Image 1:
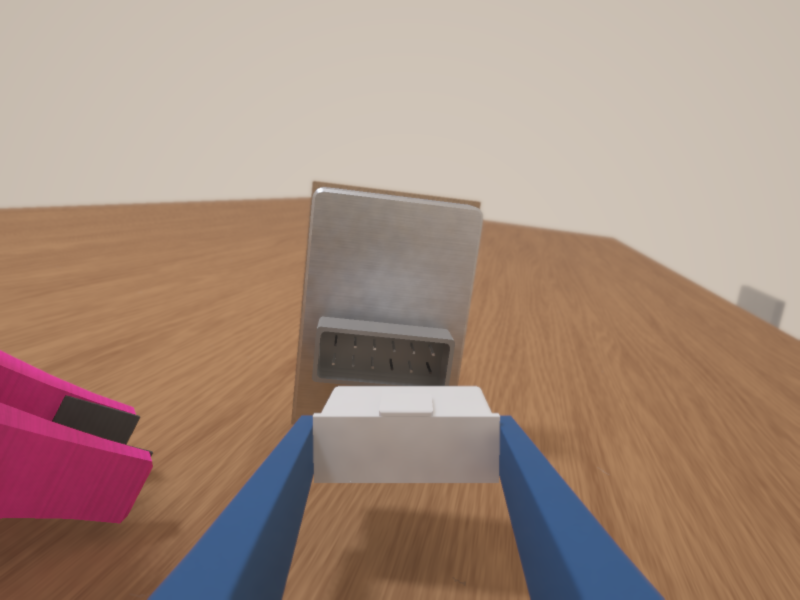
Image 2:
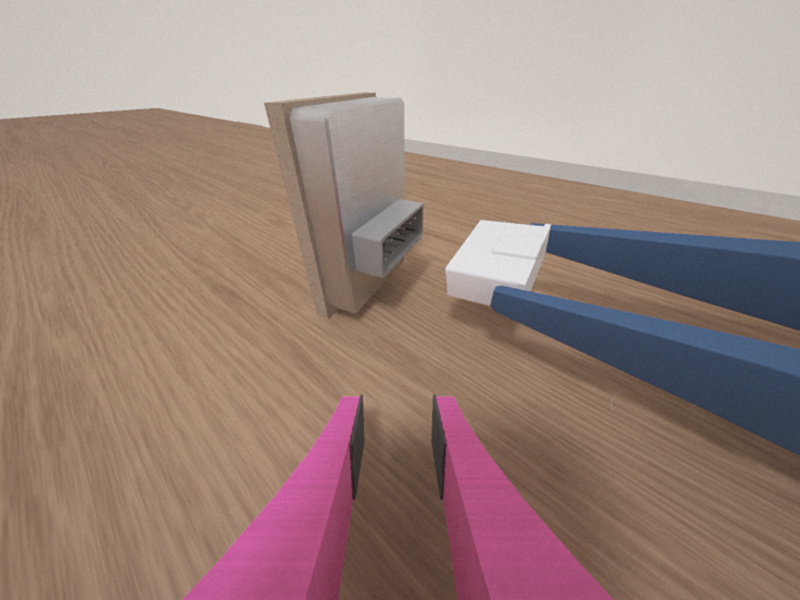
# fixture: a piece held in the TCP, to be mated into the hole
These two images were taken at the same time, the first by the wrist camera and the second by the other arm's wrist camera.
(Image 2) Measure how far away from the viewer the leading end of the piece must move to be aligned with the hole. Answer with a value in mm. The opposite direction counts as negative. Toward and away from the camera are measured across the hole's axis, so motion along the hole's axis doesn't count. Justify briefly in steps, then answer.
Image 2: leading end at (465, 255), hole at (404, 238)
Image 1: leading end at (407, 413), hole at (383, 360)
Let g be the gap along the axis, d the offset away from image 2's camera, and s the offset downward in image 2
s ≈ 2.0 mm
In image 2 it looks 26.8 mm out along the axis: 0.92 g + 0.38 d = 26.8
In image 1 it looks 4.4 mm across the axis (right is positive): 0.73 d - 0.68 s = 4.4
Solving: g = 25.9 mm, d = 7.9 mm
Answer: -7.9
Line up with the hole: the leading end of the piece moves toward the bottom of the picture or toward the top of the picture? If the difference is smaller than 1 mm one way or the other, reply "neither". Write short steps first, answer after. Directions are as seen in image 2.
Leading end at (465, 255), hole at (404, 238)
Gap along the axis ≈ 25.8 mm
Pushed straight in, it lands at (410, 244)
Its miss has a component of 4.7 px toward the bottom of the picture
Scale that way ≈ 2.29 px/mm
Offset = 4.7 / 2.29 = 2.1 mm
Answer: Up
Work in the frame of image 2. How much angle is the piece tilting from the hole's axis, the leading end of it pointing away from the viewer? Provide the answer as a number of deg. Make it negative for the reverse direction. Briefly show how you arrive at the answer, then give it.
If it were straight, the piece would be seen about 80° from end-on
It's seen about 72° from end-on
Its back end leans 80 - 72 = 8° toward the viewer, so its leading end points away from the viewer
Answer: +8
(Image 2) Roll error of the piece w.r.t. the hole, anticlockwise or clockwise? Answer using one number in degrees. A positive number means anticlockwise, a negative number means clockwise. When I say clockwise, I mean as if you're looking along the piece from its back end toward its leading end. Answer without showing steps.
+7
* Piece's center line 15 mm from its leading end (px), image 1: (406, 430)
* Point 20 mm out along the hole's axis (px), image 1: (386, 383)
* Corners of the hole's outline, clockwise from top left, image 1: (320, 330), (450, 343), (444, 389), (316, 377)
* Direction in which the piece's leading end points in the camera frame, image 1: [0.01, -0.11, 0.99]
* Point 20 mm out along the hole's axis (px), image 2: (449, 247)
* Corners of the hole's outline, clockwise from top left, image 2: (382, 241), (422, 206), (421, 235), (383, 275)
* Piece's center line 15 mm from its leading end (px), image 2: (500, 261)
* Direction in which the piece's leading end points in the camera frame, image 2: [-0.84, -0.24, 0.49]
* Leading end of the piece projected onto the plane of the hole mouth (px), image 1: (400, 380)
